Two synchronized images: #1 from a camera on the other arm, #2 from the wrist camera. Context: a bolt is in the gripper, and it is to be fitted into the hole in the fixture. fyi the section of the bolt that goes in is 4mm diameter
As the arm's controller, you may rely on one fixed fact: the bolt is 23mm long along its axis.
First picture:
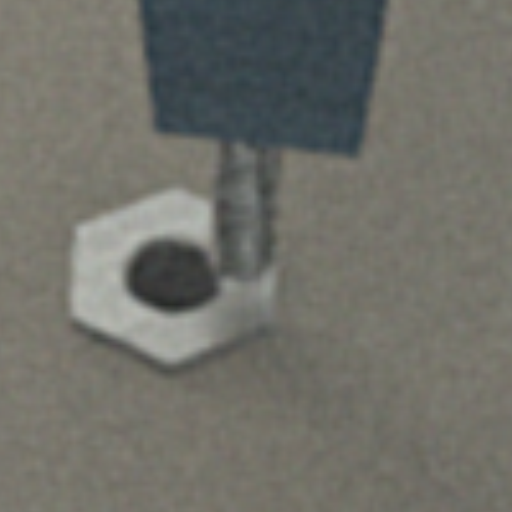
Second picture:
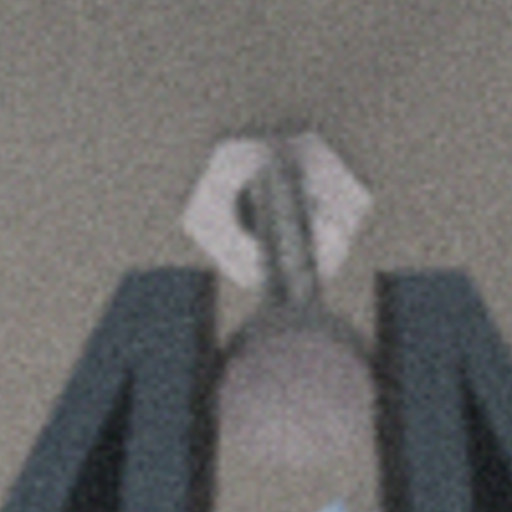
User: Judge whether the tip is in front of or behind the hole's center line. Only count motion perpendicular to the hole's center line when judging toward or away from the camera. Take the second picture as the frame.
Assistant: In front
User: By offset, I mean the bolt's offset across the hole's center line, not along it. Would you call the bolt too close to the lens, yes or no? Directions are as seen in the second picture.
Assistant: Yes
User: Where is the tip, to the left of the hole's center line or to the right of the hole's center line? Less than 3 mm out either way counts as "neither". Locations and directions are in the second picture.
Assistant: neither
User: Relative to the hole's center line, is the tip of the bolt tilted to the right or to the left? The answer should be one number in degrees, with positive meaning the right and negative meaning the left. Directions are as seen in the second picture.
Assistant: 0
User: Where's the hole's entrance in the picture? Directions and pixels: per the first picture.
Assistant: (173, 273)
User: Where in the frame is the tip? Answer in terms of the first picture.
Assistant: (241, 257)
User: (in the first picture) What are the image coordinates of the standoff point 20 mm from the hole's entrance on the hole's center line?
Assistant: (180, 28)
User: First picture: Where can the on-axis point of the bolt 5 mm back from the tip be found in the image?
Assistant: (244, 198)
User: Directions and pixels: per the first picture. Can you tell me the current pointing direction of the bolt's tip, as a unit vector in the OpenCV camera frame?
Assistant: [-0.03, 0.63, 0.78]
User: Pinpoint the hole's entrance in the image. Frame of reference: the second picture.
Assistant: (276, 210)
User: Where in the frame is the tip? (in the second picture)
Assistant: (282, 180)
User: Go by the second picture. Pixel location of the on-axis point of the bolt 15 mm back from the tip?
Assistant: (291, 315)
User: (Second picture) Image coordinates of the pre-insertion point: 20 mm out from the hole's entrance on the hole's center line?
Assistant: (287, 394)
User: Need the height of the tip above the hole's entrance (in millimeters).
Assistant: 3
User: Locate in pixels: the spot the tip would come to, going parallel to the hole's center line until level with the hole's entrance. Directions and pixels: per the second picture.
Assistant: (281, 160)
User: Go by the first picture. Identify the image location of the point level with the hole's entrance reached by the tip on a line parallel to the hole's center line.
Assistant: (240, 286)
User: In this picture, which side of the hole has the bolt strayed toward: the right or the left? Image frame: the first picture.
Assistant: It has strayed toward the right.
